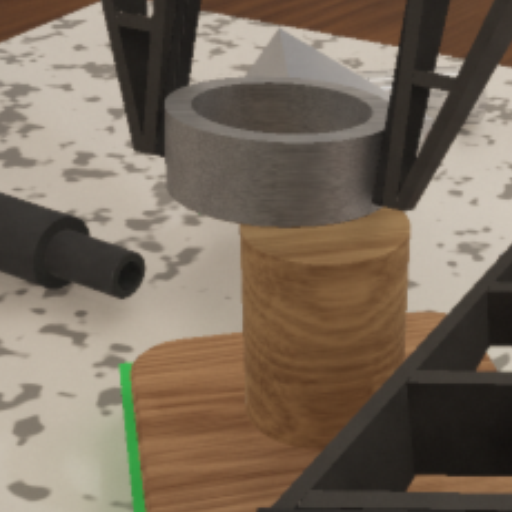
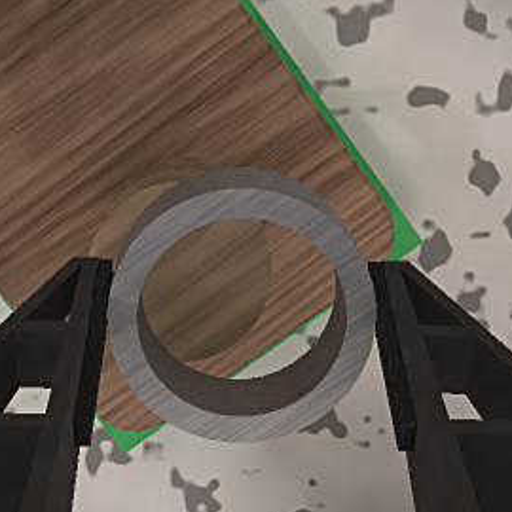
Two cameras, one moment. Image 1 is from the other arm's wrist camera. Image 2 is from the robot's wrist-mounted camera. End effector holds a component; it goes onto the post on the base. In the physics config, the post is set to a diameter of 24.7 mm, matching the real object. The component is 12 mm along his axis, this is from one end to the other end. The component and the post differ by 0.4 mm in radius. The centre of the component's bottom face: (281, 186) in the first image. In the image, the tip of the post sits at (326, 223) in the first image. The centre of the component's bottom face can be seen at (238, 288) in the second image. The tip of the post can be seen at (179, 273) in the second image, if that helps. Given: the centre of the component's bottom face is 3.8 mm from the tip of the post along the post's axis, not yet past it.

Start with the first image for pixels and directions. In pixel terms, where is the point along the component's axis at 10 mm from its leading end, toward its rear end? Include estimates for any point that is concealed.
(283, 122)
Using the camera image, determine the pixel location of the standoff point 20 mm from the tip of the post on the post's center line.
(327, 96)
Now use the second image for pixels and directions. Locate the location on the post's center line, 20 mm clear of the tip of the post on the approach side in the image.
(175, 307)
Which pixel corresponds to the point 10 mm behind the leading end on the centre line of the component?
(241, 313)
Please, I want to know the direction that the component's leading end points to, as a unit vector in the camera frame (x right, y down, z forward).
[0.00, -0.30, 0.95]
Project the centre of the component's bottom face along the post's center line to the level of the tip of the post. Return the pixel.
(237, 282)
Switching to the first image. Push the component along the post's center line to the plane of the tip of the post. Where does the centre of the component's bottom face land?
(282, 209)
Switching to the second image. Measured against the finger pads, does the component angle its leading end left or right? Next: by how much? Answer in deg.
1° left
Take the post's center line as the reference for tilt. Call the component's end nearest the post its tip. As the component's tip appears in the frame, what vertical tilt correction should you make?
Tip tilted down
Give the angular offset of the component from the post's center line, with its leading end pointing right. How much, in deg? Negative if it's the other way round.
-1
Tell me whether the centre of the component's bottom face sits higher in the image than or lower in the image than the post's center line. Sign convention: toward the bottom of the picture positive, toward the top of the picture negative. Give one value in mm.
1
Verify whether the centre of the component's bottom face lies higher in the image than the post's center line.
no
